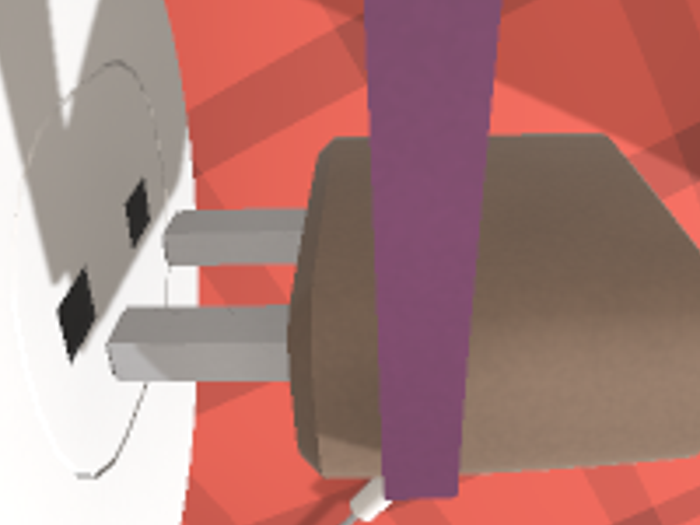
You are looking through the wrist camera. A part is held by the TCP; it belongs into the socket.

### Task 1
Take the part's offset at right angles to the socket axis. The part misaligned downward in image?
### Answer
Yes
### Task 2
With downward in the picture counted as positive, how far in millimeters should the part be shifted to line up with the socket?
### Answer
-3 mm
